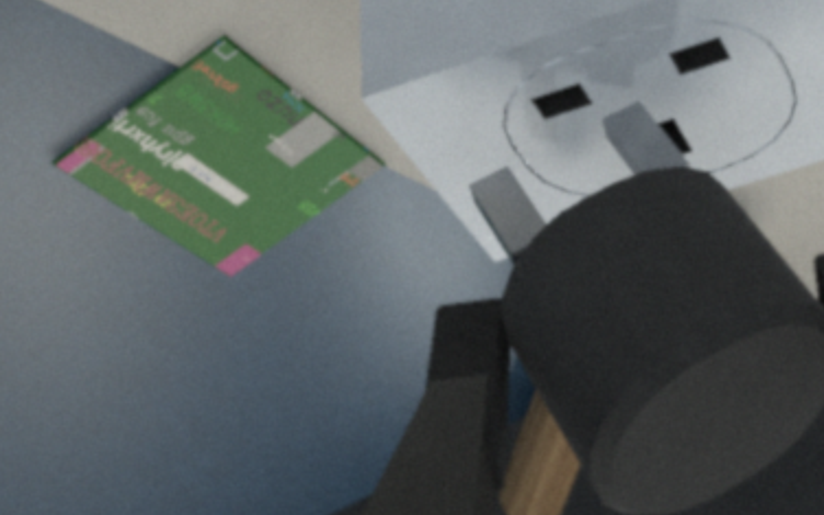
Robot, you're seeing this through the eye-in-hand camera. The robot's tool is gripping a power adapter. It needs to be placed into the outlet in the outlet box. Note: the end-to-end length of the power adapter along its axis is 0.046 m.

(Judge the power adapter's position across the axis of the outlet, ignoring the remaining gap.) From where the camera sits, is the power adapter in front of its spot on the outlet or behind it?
behind
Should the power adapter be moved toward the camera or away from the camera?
toward the camera
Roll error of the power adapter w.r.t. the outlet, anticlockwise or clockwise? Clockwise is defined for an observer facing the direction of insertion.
Clockwise
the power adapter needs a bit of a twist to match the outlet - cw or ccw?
ccw
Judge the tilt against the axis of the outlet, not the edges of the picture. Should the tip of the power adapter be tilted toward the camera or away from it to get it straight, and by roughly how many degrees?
Toward the camera, 6°
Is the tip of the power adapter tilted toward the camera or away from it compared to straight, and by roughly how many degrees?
Away from the camera, 6°
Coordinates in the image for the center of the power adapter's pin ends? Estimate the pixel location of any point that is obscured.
(565, 190)
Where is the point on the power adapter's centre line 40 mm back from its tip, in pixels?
(702, 388)
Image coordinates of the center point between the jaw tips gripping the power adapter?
(661, 298)
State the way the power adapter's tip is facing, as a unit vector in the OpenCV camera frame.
[-0.45, -0.52, 0.73]
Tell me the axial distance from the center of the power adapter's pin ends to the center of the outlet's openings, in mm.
8.5 mm
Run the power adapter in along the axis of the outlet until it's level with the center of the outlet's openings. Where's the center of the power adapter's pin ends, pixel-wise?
(559, 145)
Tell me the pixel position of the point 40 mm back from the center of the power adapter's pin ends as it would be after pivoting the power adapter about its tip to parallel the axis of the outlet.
(596, 440)
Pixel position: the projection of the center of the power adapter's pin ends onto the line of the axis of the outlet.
(659, 158)
